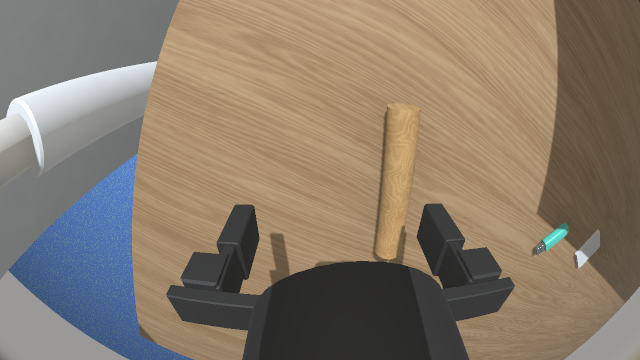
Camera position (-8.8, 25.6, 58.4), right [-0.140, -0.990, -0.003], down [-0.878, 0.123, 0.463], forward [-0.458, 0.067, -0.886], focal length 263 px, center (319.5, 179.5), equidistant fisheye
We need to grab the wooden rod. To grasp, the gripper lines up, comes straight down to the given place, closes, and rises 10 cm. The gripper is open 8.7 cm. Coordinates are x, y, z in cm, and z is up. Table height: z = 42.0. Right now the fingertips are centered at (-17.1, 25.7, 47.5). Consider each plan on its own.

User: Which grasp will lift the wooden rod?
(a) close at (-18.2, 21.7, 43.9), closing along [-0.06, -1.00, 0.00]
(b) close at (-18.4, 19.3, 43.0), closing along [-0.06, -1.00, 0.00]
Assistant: (b)
